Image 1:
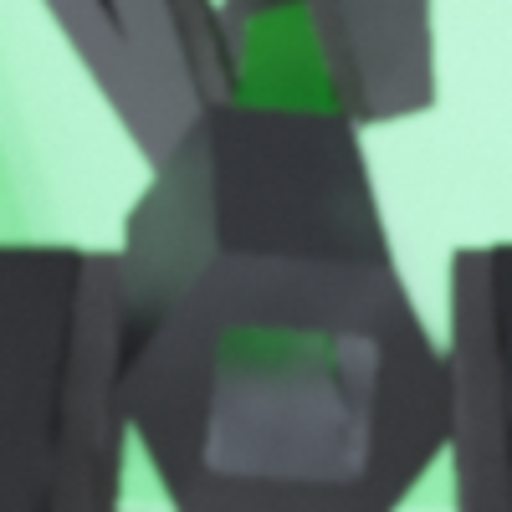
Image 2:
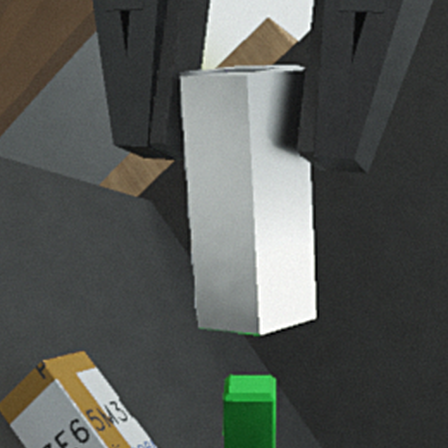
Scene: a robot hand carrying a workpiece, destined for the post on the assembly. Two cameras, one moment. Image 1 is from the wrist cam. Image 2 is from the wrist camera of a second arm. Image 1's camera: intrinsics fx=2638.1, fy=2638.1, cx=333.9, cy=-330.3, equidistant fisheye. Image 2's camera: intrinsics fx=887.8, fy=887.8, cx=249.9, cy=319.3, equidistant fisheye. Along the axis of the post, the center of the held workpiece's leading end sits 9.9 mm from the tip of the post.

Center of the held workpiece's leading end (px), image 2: (253, 313)
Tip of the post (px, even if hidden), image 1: (289, 206)
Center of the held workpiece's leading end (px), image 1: (267, 227)
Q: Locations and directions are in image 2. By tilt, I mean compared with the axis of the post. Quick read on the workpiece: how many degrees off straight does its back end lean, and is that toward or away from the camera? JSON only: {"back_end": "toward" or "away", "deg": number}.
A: {"back_end": "away", "deg": 3}
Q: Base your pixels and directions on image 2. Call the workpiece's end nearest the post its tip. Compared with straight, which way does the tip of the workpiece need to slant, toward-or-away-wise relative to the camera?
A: Away from the camera
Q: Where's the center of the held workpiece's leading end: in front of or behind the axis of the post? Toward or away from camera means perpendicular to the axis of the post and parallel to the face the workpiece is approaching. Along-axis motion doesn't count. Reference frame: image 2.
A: In front
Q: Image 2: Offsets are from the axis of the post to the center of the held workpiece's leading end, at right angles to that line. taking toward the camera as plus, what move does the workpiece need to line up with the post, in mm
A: -1.5 mm
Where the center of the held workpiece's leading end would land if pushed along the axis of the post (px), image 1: (272, 184)
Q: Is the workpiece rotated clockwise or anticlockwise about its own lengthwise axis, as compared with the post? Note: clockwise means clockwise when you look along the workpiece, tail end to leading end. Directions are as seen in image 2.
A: Clockwise
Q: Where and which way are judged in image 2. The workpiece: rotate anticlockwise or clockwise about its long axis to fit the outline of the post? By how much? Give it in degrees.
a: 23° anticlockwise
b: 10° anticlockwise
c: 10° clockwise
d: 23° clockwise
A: a
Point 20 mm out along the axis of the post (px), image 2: (249, 226)
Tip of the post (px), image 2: (249, 383)
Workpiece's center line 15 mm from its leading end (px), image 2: (246, 187)
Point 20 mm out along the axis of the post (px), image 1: (282, 302)
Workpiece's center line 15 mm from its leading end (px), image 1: (279, 313)
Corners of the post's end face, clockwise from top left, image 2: (229, 374), (271, 374), (271, 393), (227, 393)
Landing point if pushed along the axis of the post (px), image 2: (253, 389)
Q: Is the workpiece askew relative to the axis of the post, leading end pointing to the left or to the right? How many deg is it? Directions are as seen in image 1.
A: 3° left
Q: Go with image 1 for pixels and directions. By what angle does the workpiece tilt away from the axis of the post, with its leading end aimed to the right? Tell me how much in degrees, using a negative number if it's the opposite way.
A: -3
